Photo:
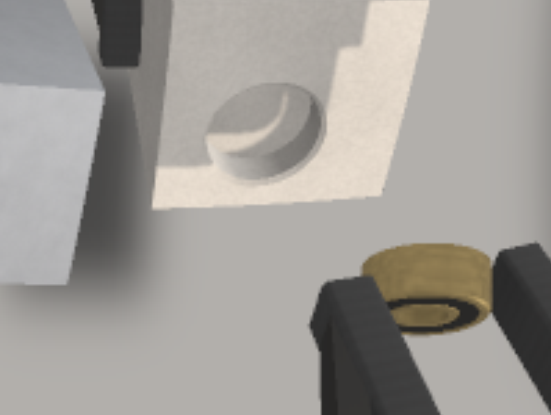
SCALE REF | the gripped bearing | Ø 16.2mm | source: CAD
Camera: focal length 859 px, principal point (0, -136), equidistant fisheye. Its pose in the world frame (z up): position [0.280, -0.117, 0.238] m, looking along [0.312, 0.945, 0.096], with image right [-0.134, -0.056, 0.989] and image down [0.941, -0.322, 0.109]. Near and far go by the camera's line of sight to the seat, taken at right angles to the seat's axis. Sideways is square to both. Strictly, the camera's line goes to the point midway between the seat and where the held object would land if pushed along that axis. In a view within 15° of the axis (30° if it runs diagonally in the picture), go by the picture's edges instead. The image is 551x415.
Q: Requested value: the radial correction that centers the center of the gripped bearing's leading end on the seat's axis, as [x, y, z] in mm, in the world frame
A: [0.9, 1.4, -14.5]
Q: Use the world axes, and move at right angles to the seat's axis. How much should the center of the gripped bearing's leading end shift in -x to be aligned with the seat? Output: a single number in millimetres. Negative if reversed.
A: -0.9
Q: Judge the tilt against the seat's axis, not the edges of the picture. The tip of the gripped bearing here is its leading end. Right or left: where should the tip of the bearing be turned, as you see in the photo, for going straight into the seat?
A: left
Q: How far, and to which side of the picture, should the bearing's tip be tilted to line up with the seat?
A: 25° to the left
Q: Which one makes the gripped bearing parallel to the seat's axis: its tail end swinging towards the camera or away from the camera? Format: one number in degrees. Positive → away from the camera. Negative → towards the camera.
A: -16
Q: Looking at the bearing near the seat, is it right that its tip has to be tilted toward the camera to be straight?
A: No
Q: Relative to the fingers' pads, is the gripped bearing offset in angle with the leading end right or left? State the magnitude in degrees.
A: 18 degrees right
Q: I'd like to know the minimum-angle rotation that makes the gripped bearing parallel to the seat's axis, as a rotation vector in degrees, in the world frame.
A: [-11, 3, -27]
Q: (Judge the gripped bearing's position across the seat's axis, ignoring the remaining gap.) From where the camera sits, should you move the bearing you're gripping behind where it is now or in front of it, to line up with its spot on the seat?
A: In front
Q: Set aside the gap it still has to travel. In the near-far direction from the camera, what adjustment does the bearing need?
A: Move it nearer the camera.
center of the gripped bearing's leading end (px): (426, 269)
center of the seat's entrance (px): (265, 136)
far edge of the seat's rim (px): (284, 175)
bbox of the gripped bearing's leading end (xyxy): [361, 242, 491, 291]
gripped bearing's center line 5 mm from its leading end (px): (424, 307)
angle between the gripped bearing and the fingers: 31 degrees
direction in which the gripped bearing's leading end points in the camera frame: [0.29, -0.67, 0.69]
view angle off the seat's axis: 39 degrees
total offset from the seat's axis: 14.6 mm
